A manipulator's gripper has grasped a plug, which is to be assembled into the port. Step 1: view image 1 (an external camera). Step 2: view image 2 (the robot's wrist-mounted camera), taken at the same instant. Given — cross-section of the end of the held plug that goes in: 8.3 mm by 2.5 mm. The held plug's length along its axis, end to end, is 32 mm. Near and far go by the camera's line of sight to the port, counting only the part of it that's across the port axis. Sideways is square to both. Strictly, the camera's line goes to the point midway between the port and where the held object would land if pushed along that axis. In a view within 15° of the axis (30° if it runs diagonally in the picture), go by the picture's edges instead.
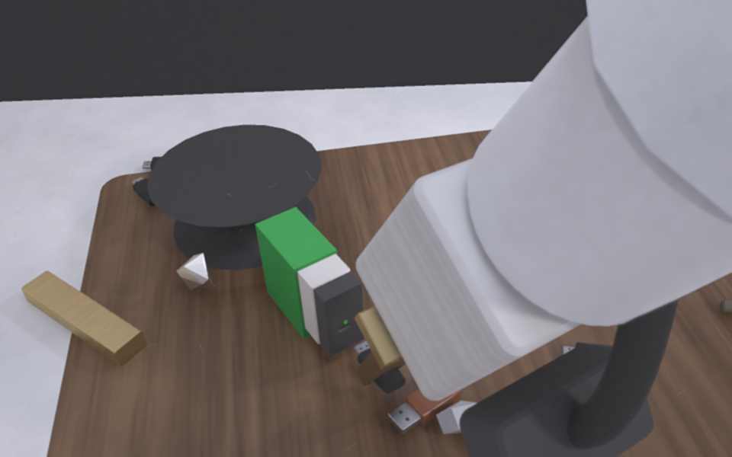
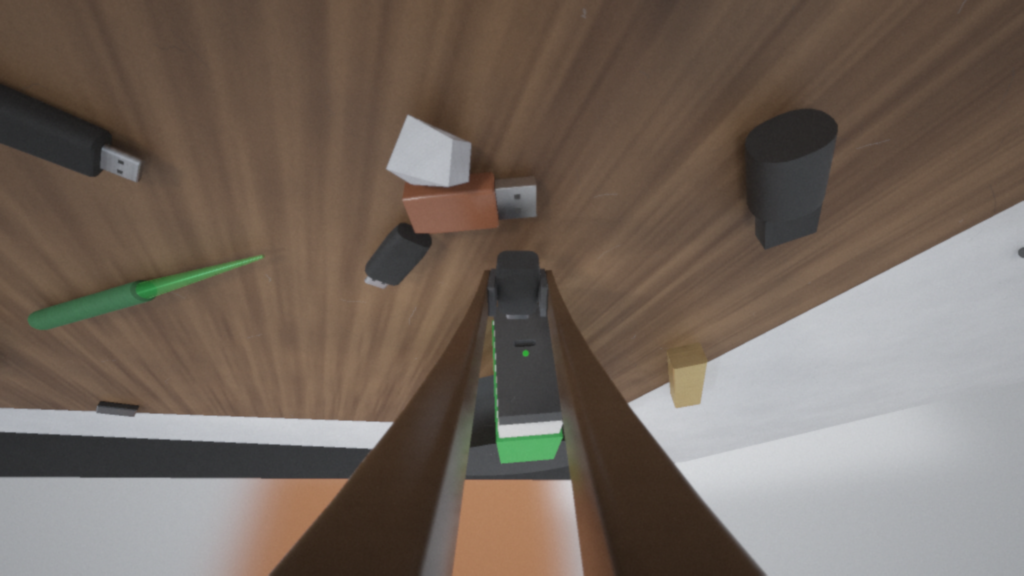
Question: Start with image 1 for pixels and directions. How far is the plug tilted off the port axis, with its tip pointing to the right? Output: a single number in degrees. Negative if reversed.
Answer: 0
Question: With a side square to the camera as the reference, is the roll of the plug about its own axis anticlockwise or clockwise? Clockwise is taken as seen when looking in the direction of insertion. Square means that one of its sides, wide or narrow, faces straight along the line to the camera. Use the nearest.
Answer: Clockwise
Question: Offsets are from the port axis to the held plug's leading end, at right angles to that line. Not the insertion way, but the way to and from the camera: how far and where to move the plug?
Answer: 6.3 mm closer to the camera
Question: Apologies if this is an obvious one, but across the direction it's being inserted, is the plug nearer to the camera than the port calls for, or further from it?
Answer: further
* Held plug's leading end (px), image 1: (360, 344)
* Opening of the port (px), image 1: (345, 327)
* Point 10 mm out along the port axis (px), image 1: (356, 339)
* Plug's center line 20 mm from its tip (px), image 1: (381, 369)
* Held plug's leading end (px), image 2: (517, 316)
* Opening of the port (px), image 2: (524, 343)
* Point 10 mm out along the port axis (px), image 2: (525, 330)
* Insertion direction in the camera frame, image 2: [0.00, 0.59, 0.81]
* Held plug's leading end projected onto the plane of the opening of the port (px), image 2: (517, 329)
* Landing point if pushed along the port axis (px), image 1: (349, 332)
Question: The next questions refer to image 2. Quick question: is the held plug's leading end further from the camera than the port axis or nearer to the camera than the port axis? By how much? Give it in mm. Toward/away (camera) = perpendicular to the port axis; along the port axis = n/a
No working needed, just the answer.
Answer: 5.7 mm further
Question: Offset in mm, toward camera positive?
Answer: -5.7 mm
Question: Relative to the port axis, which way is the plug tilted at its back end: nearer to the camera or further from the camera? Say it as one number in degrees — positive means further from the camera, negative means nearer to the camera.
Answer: 0
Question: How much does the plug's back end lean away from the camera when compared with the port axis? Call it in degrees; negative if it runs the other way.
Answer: 0
